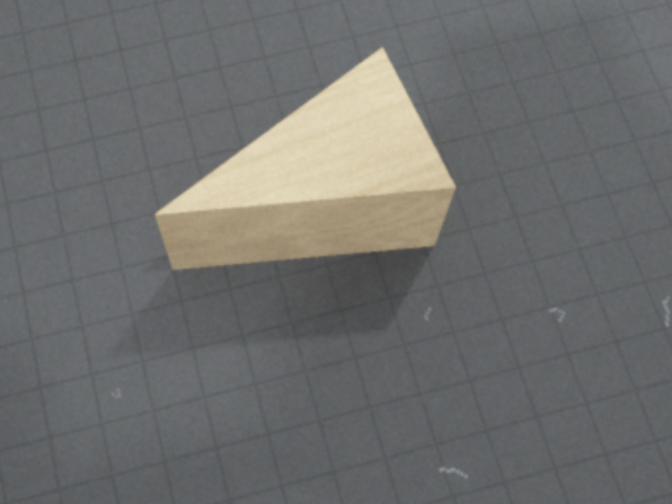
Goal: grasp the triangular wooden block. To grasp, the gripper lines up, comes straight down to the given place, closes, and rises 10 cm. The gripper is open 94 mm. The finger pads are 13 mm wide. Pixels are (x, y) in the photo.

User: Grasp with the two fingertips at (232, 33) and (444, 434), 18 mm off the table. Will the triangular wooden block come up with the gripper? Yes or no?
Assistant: Yes
